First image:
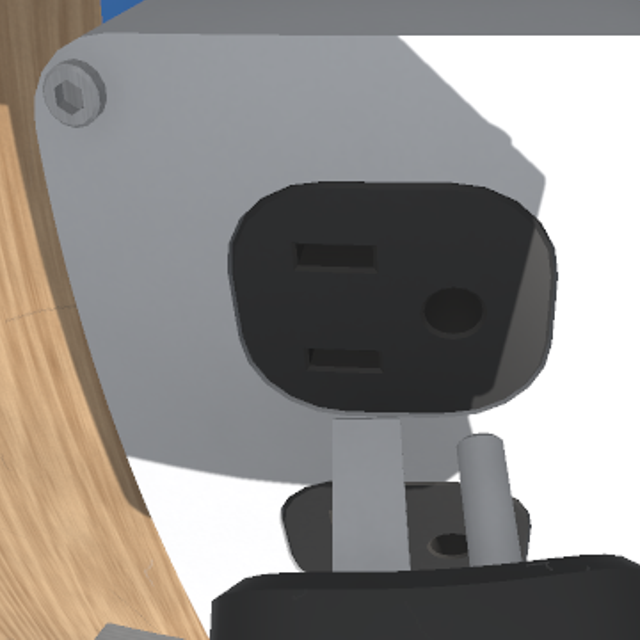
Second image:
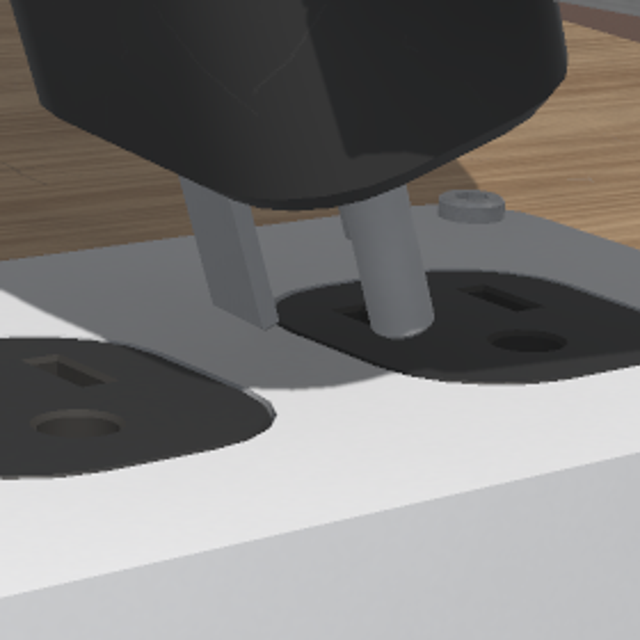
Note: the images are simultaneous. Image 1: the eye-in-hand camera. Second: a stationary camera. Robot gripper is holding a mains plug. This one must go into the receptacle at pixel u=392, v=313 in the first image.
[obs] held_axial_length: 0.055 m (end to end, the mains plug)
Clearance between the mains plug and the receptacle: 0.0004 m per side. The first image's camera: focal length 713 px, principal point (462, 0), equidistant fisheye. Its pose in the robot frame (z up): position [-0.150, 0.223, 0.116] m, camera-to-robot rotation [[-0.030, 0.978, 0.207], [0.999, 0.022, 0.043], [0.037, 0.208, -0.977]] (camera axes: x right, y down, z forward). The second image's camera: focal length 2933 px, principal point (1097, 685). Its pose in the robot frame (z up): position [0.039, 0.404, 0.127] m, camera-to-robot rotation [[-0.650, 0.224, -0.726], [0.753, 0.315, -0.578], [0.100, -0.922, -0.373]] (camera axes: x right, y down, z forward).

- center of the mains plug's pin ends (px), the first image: (421, 444)
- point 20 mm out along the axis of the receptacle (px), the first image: (380, 469)
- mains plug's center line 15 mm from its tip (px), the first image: (432, 580)
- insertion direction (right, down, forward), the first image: [-0.04, -0.21, 0.98]
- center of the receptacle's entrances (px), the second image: (479, 323)
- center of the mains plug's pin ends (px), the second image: (355, 303)
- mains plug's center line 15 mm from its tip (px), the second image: (314, 125)
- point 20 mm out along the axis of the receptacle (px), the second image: (484, 76)
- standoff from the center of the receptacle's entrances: 4.3 mm
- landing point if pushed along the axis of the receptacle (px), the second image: (355, 356)
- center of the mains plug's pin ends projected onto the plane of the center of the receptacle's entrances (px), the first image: (421, 415)
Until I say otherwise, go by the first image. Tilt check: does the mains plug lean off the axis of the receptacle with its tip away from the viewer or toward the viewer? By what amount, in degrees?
17 degrees toward
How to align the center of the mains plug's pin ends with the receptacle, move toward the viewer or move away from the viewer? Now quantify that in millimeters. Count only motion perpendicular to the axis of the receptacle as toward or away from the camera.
14.1 mm toward
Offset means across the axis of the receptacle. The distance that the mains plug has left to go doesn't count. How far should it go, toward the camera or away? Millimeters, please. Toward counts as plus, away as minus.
+14.1 mm
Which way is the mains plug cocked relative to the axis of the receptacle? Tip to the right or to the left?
left
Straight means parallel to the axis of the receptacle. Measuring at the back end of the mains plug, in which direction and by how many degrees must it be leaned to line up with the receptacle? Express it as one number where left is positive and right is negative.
+5°
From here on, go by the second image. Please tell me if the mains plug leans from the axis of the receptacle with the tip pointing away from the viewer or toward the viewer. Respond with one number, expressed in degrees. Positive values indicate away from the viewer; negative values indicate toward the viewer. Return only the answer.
14
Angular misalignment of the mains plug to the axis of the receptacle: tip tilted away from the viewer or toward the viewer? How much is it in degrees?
14 degrees away
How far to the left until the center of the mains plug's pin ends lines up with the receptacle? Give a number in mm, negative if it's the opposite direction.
-9.5
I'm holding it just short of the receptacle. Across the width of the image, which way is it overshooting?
To the left.
